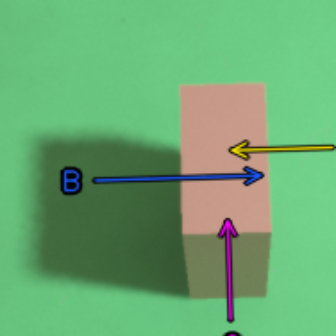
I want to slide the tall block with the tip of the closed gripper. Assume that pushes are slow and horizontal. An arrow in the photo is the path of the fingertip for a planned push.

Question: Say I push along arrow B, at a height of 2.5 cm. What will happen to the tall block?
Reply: It slides, and turns clockwise by about 60° (seen from above).
